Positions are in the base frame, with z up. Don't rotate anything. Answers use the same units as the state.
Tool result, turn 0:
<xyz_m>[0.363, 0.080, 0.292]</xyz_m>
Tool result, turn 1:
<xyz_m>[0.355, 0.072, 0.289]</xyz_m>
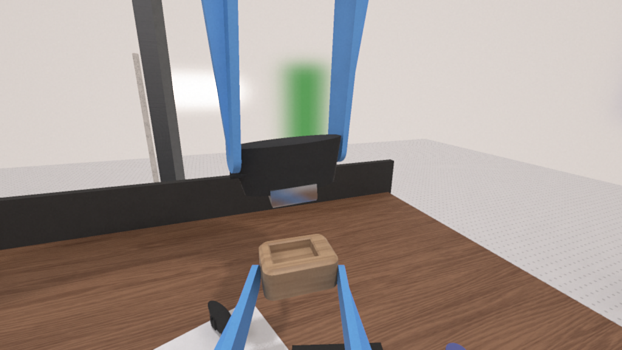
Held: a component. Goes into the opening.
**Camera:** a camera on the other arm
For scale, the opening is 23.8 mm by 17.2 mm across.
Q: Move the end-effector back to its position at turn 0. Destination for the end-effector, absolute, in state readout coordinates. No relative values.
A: [0.363, 0.080, 0.292]
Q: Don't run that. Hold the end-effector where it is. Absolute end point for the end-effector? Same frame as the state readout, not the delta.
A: [0.355, 0.072, 0.289]
